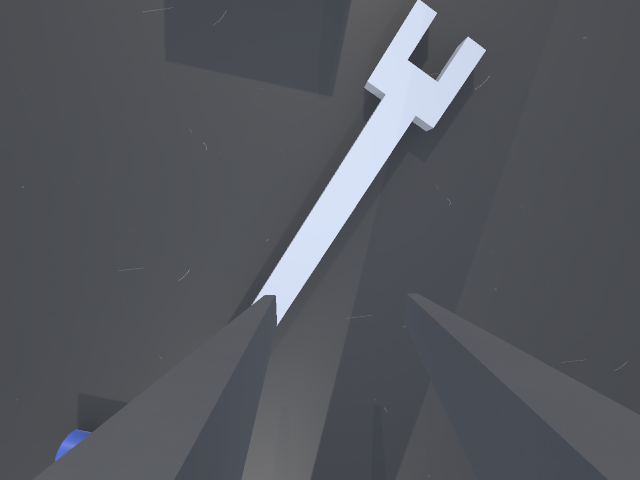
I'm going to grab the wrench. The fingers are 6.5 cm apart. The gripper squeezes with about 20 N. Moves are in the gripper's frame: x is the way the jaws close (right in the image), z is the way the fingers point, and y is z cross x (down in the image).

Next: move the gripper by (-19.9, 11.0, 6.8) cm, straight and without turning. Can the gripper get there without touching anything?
Yes.

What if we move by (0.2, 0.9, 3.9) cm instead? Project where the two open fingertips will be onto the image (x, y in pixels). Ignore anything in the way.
(288, 296) and (390, 295)

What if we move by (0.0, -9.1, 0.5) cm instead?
(270, 121) and (410, 120)
